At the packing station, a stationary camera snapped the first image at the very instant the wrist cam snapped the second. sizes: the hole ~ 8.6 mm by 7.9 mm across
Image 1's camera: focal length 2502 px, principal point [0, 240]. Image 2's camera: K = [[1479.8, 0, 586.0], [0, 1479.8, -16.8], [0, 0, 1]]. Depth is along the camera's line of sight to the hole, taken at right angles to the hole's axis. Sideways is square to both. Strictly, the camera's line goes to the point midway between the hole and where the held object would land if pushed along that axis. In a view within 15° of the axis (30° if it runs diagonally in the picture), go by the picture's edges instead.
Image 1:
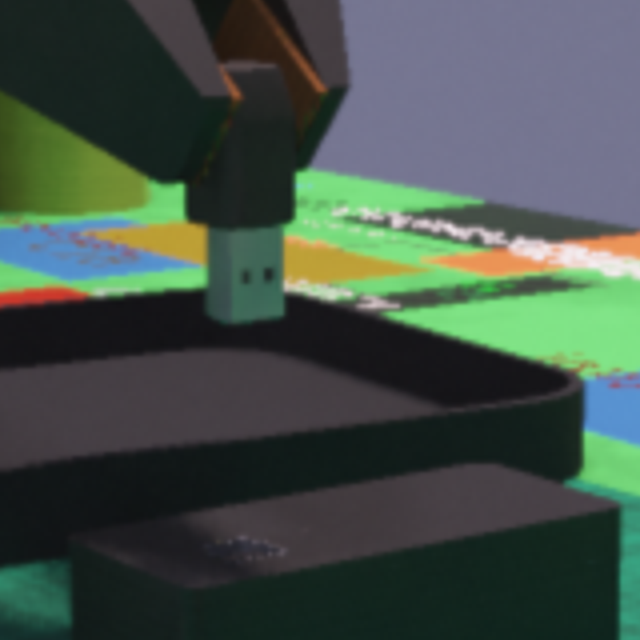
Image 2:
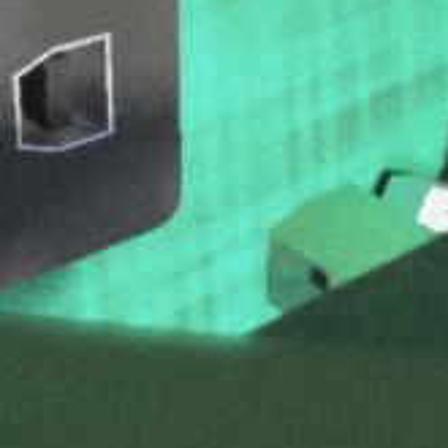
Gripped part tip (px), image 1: [240, 316]
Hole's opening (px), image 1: [241, 549]
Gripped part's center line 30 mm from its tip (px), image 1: [238, 80]
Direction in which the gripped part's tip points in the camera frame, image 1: [0.02, 0.99, 0.16]
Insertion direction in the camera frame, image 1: [0.02, 0.99, 0.15]
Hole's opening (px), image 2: [64, 97]
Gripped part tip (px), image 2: [306, 247]
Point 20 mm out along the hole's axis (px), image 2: [212, 190]
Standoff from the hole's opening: 31 mm
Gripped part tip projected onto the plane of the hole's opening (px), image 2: [66, 97]
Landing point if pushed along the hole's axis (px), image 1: [241, 550]

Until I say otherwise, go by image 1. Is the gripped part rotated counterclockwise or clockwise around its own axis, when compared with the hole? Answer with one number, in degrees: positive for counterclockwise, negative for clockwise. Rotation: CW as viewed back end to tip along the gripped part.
0

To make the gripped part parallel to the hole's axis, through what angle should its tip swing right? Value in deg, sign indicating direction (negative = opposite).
0
